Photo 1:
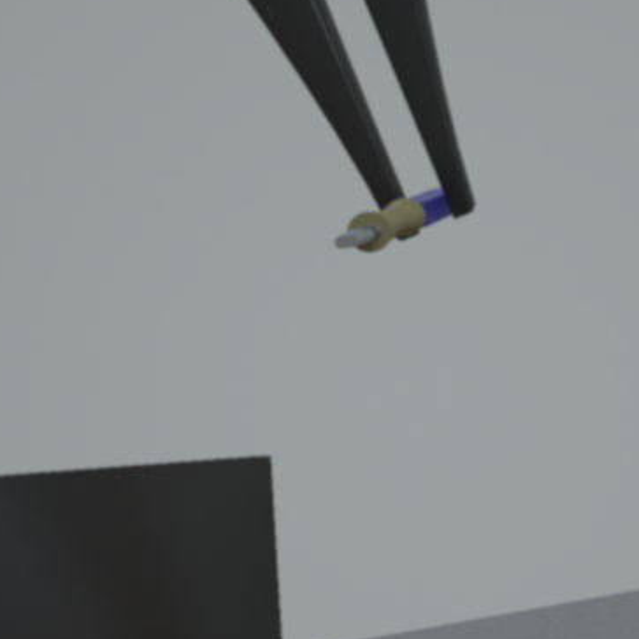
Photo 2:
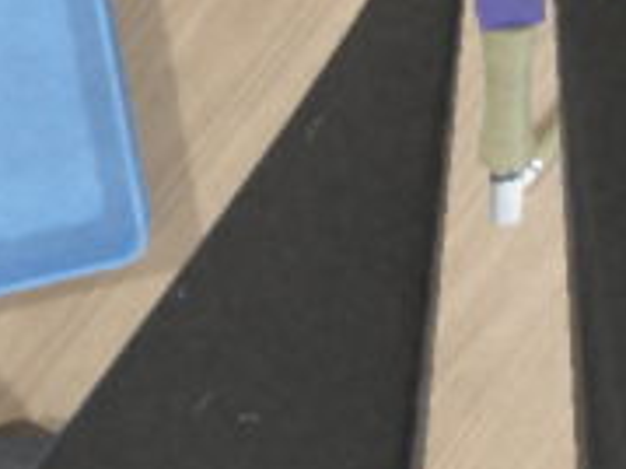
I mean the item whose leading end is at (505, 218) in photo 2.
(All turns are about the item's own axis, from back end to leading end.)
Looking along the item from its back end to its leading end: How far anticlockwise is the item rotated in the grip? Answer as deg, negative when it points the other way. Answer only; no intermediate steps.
15
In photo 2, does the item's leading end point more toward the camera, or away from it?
Away
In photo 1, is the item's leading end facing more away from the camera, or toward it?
Toward
